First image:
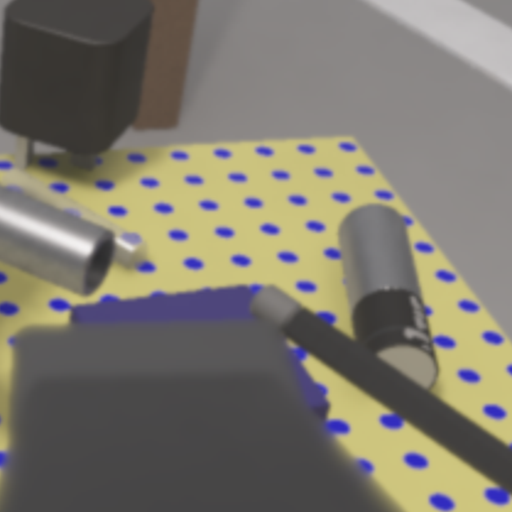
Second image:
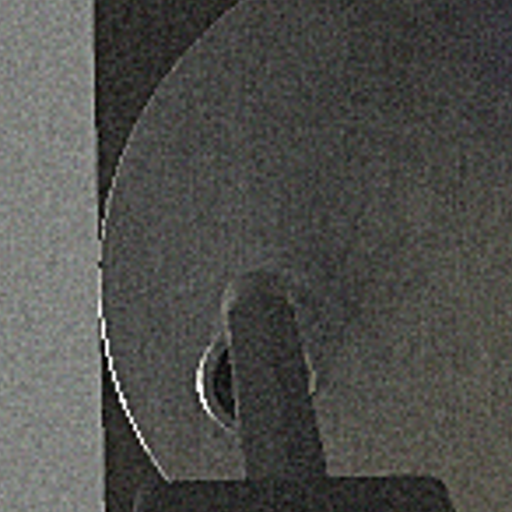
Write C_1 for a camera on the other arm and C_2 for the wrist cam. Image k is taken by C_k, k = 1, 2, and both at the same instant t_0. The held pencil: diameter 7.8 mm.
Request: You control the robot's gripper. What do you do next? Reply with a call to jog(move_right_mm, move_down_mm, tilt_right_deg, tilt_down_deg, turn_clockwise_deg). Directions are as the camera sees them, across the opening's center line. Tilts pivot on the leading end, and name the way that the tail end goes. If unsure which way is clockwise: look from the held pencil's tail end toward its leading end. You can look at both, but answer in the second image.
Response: jog(-2.5, 14.1, -8, -10, 0)

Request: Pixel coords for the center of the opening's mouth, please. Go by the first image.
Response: (99, 264)

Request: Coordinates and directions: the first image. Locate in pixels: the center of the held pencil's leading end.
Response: (258, 297)

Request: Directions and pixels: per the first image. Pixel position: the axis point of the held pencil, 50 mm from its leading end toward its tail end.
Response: (466, 440)

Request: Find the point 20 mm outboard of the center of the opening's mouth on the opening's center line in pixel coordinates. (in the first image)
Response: (186, 300)

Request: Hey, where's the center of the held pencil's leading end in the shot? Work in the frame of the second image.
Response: (256, 301)

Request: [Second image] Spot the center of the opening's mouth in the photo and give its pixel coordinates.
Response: (255, 381)

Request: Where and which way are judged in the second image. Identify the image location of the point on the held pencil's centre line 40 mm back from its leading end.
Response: (277, 437)

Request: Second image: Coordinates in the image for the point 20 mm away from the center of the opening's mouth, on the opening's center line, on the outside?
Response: (240, 410)

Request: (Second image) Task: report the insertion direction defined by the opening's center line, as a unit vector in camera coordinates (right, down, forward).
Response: [0.17, -0.24, 0.96]

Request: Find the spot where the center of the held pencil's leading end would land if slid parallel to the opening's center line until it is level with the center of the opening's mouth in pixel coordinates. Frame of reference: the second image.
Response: (277, 271)

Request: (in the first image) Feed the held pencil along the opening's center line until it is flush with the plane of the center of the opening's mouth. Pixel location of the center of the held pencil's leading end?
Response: (130, 245)

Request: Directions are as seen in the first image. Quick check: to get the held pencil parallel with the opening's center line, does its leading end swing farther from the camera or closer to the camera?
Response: Closer

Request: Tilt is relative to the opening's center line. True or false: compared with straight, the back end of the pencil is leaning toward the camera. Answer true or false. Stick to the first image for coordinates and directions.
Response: true
